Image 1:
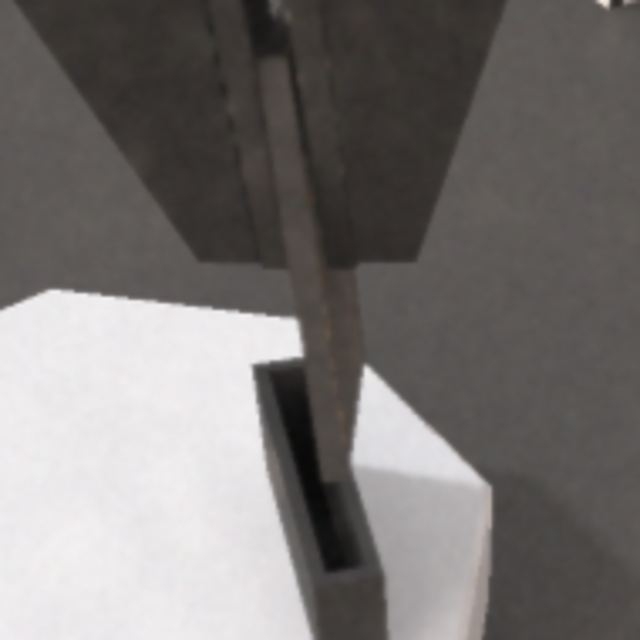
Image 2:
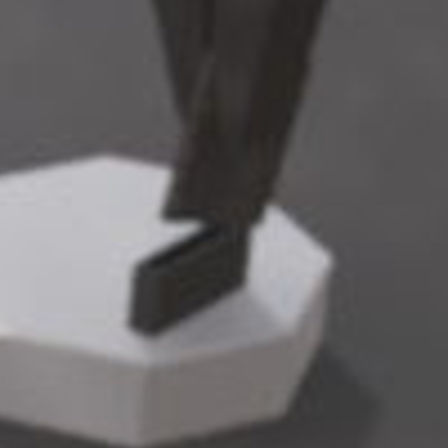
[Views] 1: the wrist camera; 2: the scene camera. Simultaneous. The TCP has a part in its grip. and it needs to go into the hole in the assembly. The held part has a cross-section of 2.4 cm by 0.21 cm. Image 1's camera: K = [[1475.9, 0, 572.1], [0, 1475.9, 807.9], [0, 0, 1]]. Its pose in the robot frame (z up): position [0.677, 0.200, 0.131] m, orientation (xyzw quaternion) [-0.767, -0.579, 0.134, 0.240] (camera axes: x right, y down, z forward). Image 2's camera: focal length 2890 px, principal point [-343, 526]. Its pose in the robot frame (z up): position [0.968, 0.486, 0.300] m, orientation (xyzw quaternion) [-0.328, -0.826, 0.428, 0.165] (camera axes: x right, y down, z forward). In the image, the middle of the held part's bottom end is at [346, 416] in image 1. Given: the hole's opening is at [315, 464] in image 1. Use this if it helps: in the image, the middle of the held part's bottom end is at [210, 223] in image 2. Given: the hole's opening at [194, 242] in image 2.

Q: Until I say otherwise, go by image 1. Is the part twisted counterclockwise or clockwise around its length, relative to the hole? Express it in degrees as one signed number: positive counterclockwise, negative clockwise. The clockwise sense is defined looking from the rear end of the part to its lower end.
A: -15

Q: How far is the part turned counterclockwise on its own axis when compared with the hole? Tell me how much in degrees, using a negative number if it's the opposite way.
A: -15

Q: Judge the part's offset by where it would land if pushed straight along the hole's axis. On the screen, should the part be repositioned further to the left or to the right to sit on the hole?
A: It should be repositioned further to the left.

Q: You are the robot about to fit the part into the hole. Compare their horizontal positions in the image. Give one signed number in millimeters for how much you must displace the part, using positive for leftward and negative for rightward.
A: +3.1 mm

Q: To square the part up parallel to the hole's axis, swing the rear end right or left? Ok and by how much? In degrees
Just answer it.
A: right, 3°

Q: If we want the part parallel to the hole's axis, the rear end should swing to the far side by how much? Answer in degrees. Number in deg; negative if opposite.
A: -18

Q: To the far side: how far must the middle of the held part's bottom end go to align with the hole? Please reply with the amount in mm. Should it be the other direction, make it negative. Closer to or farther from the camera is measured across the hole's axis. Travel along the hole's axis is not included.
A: -0.4

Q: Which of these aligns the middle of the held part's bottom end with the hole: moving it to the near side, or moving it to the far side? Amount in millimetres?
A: near side, 0.4 mm

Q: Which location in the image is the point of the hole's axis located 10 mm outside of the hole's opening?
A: [305, 379]

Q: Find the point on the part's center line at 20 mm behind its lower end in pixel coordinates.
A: [312, 180]

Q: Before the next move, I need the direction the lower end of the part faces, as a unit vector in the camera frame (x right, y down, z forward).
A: [0.03, 0.75, 0.66]

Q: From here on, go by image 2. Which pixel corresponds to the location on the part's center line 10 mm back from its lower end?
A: [226, 171]

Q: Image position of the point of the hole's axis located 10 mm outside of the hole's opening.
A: [199, 194]

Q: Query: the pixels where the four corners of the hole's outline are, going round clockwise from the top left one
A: [142, 263], [229, 215], [245, 222], [158, 270]

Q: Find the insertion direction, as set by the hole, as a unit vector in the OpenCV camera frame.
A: [0.01, 0.81, 0.58]

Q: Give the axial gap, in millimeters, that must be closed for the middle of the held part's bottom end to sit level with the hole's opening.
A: 5.3 mm

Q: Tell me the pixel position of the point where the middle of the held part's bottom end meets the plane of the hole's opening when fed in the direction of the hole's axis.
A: [207, 248]

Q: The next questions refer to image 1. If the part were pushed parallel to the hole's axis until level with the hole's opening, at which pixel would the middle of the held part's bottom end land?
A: [349, 459]

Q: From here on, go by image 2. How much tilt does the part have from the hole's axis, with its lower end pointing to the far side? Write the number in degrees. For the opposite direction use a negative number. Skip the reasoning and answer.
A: -15

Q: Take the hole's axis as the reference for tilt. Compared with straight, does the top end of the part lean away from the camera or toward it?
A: away

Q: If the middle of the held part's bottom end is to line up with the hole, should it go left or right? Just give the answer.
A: left

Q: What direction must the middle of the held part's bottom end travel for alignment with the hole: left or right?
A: left
